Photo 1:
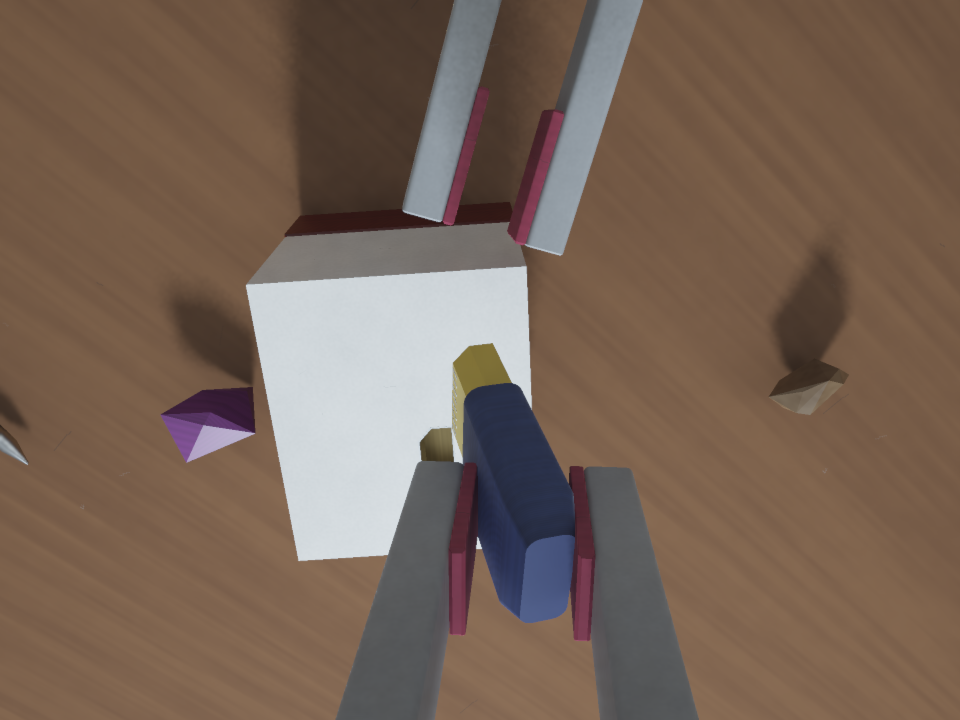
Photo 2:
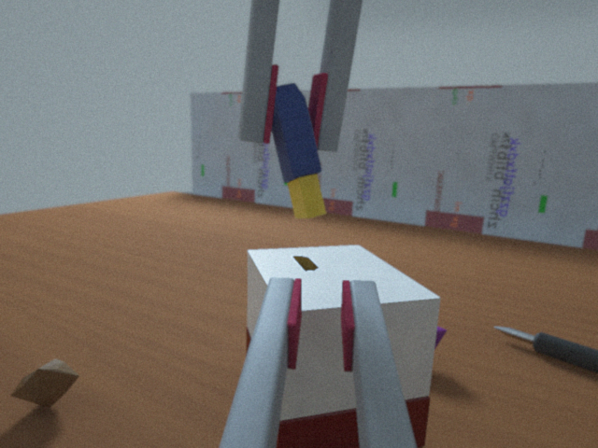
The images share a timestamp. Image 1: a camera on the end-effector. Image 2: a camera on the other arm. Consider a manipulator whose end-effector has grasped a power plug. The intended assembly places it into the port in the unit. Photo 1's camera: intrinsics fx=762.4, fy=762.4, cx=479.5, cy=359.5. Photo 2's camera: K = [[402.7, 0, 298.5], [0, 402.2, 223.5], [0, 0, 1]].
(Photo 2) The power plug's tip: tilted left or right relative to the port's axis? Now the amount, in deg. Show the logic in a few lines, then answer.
Tip at (310, 216)
30 mm back along its center line: (292, 136)
If it were straight, that would be at (314, 133)
The difference has a component of 22.3 px left
At about 2.78 px/mm, that's 22.3 / 2.78 = 8.0 mm
Its back end leans asin(8.0 / 30) = 15° that way, so its tip points right
=> Right, 15°

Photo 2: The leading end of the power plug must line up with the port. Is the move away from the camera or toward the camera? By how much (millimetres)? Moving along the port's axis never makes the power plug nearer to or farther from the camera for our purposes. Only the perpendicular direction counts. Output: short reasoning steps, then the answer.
Photo 2: tip at (310, 216), port at (305, 262)
Photo 1: tip at (471, 392), port at (438, 468)
Let g be the gap along the axis, d the offset away from photo 2's camera, and s the offset to the right in photo 2
s ≈ 1.4 mm
In photo 2 it looks 17.3 mm out along the axis: 0.95 g + 0.31 d = 17.3
In photo 1 it looks -14.8 mm out along the axis: 0.52 g + 0.84 d - 0.16 s = -14.8
Solving: g = 29.9 mm, d = -35.9 mm
=> Away, 35.9 mm

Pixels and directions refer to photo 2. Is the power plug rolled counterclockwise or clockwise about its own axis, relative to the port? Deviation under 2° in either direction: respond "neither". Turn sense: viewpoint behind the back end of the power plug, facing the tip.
Clockwise

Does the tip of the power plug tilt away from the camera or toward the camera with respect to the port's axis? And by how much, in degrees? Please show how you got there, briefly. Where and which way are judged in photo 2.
If it were straight, the power plug would be seen about 79° from end-on
It's seen about 87° from end-on
Its back end leans 87 - 79 = 8° away from the camera, so its tip points toward the camera
=> Toward, 8°
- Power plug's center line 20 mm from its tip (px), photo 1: (499, 461)
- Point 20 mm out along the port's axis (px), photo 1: (436, 516)
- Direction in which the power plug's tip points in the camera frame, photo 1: [-0.25, -0.56, 0.79]
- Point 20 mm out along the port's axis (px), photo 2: (307, 221)
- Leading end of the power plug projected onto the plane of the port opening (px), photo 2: (307, 292)
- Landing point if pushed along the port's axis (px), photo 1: (469, 335)

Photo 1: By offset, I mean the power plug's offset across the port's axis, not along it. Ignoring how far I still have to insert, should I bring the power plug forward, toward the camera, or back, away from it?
I should bring it back.

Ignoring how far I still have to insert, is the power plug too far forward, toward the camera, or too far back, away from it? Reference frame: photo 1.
It's too far forward.

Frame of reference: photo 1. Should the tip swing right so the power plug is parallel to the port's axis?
Yes

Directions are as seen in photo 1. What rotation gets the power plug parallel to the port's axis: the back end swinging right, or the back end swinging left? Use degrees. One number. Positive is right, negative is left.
-13
